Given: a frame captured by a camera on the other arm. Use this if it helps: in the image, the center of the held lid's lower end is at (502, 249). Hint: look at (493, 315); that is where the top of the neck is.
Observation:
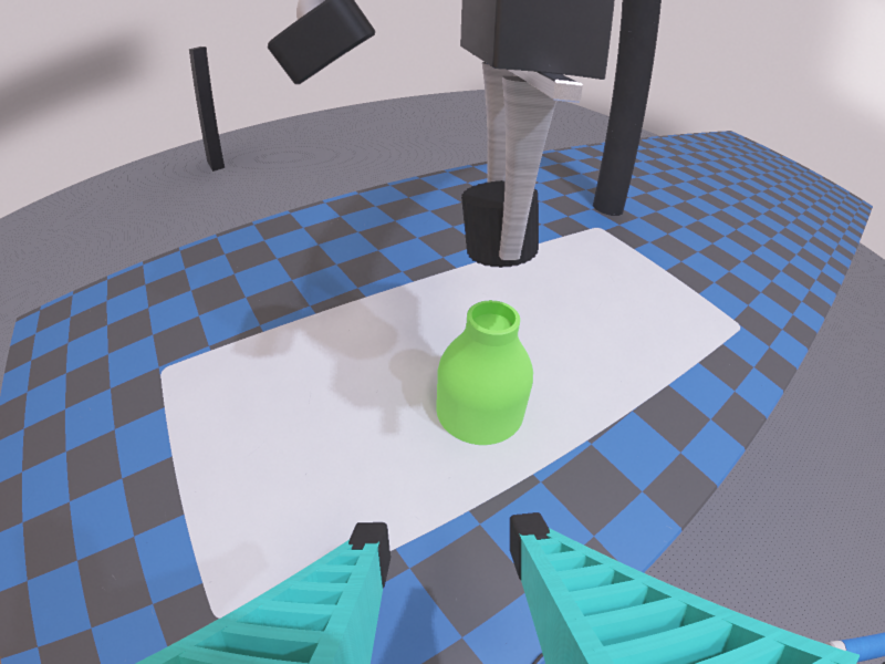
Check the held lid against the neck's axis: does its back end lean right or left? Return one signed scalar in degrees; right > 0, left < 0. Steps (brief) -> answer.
Bottom at (502, 249)
20 mm back along its center line: (500, 212)
If it were straight, that would be at (507, 213)
The difference has a component of 6.3 px left
At about 2.11 px/mm, that's 6.3 / 2.11 = 3.0 mm
Its back end leans asin(3.0 / 20) = 9° that way, so its bottom points right
Answer: -9
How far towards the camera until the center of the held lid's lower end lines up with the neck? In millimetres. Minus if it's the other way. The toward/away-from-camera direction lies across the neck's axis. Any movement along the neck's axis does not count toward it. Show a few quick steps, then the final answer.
Bottom at (502, 249), neck at (493, 315)
Gap along the axis ≈ 43.2 mm
Pushed straight on, it lands at (494, 316)
Its miss has a component of 0.5 px closer to the camera
Scale that way ≈ 1.13 px/mm
Offset = 0.5 / 1.13 = 0.4 mm
Answer: -0.4
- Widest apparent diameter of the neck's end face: 52 px
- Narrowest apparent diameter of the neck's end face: 33 px
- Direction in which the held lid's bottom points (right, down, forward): [0.11, 0.78, 0.62]
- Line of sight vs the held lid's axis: 62 degrees
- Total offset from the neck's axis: 0.4 mm
